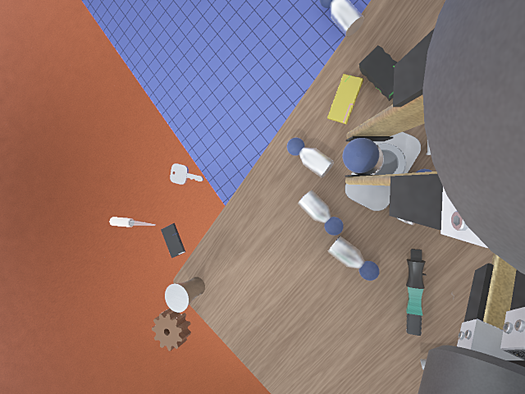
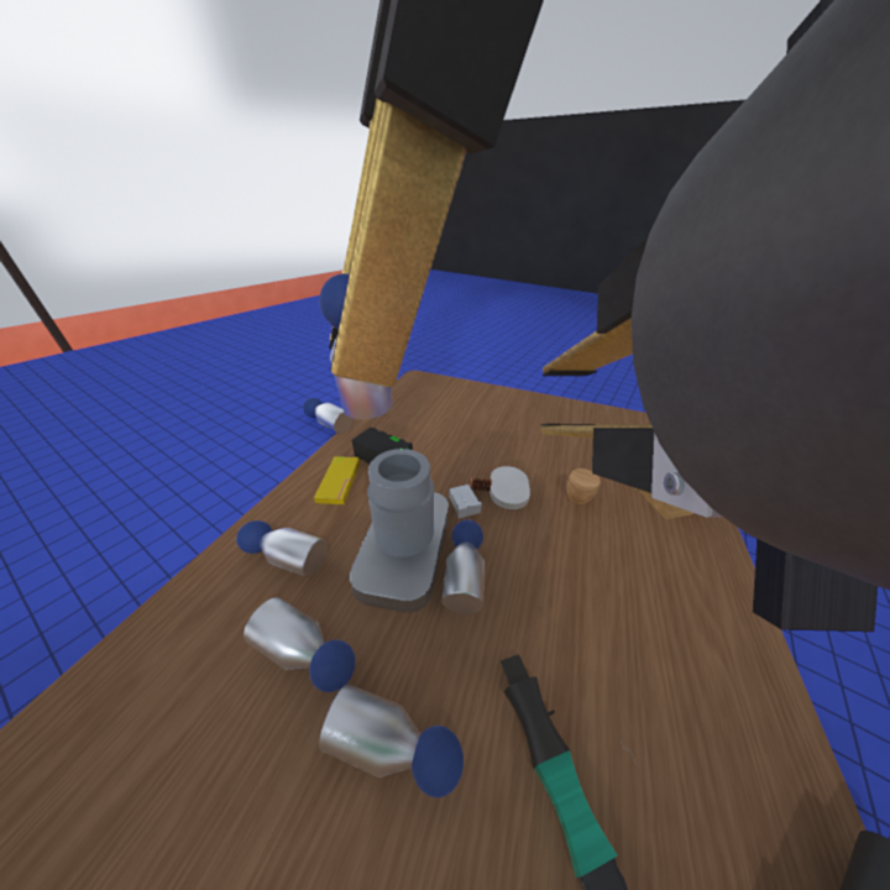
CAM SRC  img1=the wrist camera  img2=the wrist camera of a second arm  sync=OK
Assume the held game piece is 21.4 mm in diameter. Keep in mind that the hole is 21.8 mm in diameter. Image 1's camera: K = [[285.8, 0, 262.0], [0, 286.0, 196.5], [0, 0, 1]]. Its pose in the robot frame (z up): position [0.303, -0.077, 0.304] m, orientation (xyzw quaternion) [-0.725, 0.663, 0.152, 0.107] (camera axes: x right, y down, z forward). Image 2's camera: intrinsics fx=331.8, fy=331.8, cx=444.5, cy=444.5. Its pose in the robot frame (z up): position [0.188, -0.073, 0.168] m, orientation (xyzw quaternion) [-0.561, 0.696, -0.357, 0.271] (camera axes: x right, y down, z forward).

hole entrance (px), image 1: [383, 163]
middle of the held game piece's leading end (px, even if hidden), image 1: [366, 160]
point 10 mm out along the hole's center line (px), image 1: [383, 162]
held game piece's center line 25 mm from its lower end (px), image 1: [363, 157]
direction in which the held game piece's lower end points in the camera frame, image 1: [0.41, -0.05, 0.91]
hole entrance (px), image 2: [399, 467]
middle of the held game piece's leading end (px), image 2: [368, 406]
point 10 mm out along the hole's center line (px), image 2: [398, 451]
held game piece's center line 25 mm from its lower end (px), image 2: [357, 351]
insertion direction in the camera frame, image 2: [-0.02, 0.80, 0.60]
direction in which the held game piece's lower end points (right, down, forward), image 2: [0.03, 0.79, 0.62]
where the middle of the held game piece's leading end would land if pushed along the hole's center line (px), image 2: [376, 471]
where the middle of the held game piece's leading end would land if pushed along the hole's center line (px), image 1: [368, 163]
